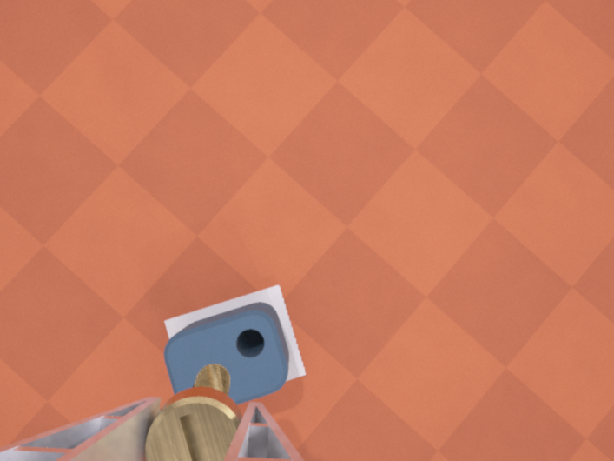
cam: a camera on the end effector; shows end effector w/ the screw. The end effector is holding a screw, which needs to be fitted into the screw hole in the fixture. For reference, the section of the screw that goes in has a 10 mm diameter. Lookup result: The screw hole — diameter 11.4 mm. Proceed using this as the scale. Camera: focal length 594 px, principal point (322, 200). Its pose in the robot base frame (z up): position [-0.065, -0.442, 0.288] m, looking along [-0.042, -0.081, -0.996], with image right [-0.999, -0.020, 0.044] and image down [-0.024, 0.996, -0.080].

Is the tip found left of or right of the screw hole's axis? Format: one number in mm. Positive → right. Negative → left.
-5.5
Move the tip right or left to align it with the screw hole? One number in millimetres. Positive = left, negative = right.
-5.5
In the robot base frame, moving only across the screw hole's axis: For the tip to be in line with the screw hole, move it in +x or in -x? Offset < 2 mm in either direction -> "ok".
-x
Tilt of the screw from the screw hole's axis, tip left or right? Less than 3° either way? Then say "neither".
left
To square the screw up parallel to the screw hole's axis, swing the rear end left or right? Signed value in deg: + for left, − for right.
4
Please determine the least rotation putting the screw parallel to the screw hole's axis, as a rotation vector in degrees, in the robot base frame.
[0, 4, 0]
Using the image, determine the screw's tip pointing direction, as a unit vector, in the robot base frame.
[0.08, 0.00, -1.00]
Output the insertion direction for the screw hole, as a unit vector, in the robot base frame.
[0.00, 0.00, -1.00]
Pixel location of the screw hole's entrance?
(250, 343)
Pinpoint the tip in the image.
(213, 380)
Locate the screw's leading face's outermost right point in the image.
(230, 380)
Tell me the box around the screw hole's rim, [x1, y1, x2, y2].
[236, 329, 264, 357]
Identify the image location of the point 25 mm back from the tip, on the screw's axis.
(207, 402)
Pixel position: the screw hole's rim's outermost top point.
(250, 328)
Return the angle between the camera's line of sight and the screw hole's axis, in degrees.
10°
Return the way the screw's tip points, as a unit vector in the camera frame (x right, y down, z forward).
[-0.12, 0.08, 0.99]
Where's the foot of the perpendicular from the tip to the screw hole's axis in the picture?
(232, 380)
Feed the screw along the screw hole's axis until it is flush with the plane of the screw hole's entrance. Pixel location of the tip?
(236, 343)
